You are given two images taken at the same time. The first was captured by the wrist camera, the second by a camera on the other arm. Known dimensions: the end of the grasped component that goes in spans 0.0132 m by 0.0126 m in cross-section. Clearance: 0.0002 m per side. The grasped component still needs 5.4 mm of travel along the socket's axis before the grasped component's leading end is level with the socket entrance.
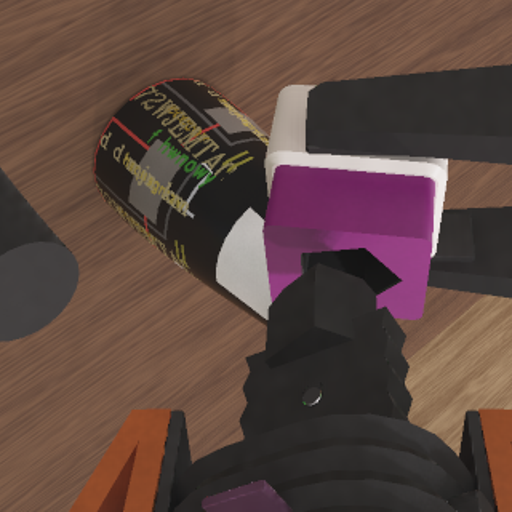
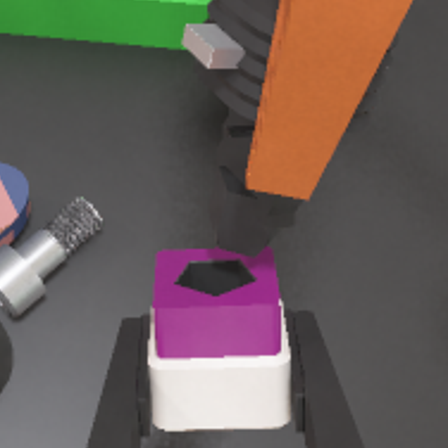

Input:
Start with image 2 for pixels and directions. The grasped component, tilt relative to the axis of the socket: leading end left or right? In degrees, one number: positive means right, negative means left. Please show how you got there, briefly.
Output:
Leading end at [239, 240]
10 mm back along its center line: [253, 190]
If it were straight, that would be at [237, 186]
The difference has a component of 15.4 px right
At about 6.09 px/mm, that's 15.4 / 6.09 = 2.5 mm
Its tail end leans asin(2.5 / 10) = 14° that way, so its leading end points left
Final answer: -14
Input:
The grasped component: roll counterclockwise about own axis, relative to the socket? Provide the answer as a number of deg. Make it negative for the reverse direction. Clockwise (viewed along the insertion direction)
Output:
+28
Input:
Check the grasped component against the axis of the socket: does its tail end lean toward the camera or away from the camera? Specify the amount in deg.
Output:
7 deg toward
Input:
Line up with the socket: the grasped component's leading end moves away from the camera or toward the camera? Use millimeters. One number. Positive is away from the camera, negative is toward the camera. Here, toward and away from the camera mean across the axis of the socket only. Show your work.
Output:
Image 2: leading end at [239, 240], socket at [215, 275]
Image 1: leading end at [325, 293], socket at [346, 275]
Let g be the gap along the axis, d the offset away from image 2's camera, and s the offset to the right in image 2
s ≈ 4.4 mm
In image 2 it looks 5.8 mm out along the axis: 0.89 g + 0.46 d - 0.01 s = 5.8
In image 1 it looks -2.4 mm across the axis (right is positive): -1.0 d - 0.04 s = -2.4
Solving: g = 5.4 mm, d = 2.2 mm
Final answer: -2.2
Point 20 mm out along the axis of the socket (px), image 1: [329, 421]
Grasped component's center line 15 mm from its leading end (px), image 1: [325, 390]
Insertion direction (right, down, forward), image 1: [0.12, -0.76, 0.64]
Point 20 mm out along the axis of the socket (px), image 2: [210, 167]
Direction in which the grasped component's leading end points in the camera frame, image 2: [-0.18, 0.83, 0.53]
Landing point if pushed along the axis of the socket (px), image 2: [240, 268]
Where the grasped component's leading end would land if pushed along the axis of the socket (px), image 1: [329, 256]
